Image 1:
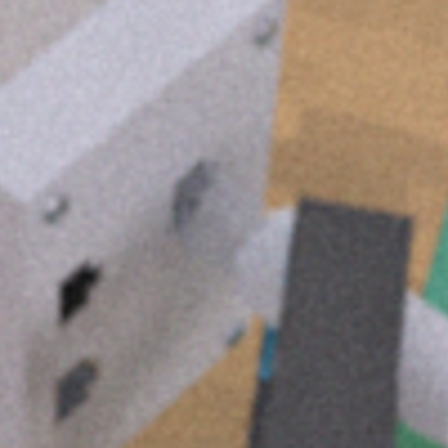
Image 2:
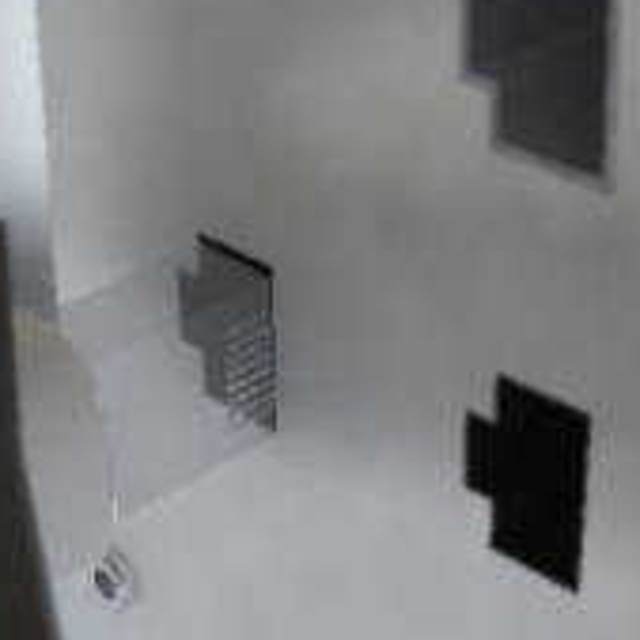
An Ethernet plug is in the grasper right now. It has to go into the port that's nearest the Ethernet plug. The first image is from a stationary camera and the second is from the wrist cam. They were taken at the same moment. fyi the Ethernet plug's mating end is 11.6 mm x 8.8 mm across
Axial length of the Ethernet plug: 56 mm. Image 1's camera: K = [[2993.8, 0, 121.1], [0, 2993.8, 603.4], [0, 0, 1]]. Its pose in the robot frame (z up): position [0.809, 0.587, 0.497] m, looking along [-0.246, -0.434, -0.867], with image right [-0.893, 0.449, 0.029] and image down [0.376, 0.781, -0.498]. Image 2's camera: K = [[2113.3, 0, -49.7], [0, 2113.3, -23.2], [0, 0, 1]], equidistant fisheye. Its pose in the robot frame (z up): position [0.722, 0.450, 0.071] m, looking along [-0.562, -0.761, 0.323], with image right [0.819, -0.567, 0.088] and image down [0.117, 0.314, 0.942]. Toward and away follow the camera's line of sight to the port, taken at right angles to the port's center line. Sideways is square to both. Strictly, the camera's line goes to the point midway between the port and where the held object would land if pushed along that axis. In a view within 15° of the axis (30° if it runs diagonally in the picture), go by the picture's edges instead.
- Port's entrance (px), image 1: [188, 195]
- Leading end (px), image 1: [187, 199]
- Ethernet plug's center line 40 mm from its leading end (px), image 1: [390, 345]
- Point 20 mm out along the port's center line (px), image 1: [287, 270]
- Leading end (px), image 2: [240, 338]
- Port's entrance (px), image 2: [237, 332]
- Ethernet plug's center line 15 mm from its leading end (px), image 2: [50, 432]
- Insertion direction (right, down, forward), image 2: [0.82, -0.25, 0.51]
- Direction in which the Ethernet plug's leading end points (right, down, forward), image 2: [0.82, -0.28, 0.50]
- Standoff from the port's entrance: 0 mm
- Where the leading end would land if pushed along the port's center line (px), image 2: [244, 336]
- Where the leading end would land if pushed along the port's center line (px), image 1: [185, 198]

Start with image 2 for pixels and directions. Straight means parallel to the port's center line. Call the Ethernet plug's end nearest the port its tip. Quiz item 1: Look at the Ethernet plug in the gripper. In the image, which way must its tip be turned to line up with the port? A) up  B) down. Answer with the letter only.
B

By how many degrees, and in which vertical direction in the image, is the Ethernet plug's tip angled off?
2° up

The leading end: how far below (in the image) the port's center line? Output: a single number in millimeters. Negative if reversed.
0

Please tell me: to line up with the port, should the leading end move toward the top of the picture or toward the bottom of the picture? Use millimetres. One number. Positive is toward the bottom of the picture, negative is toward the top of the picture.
0

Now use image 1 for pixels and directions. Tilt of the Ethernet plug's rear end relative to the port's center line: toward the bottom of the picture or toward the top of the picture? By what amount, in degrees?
Up, 1 deg
